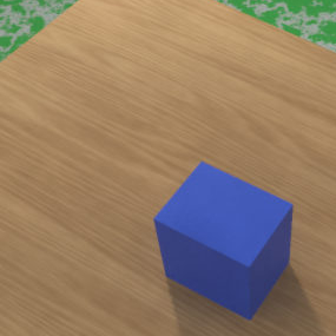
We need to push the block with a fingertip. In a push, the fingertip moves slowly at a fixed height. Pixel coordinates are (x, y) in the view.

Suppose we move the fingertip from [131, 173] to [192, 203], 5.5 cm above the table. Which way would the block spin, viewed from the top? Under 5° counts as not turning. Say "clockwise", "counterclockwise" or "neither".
neither
